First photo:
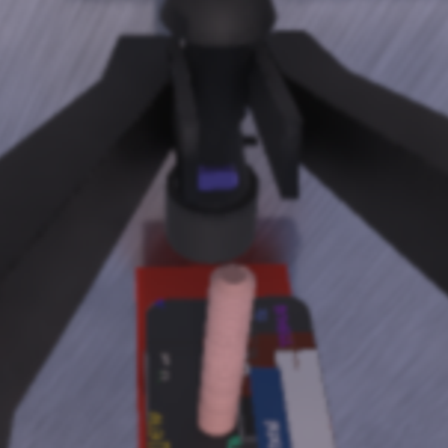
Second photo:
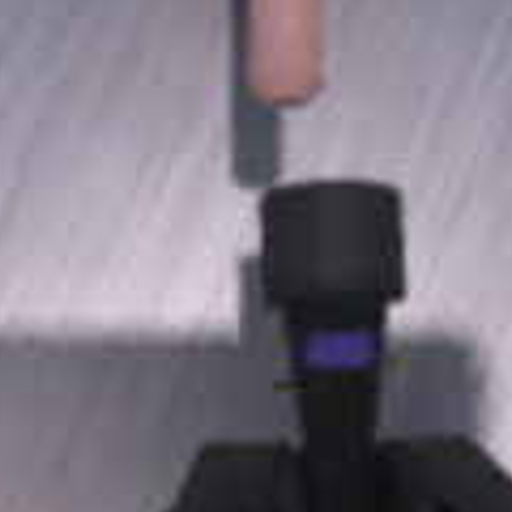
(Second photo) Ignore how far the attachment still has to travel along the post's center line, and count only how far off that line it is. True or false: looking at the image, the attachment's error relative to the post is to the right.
True

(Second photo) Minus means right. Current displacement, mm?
-4.1 mm

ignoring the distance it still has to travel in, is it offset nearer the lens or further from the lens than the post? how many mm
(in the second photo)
further from the lens, 1.3 mm

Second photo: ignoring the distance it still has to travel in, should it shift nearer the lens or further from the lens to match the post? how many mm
nearer the lens, 1.3 mm
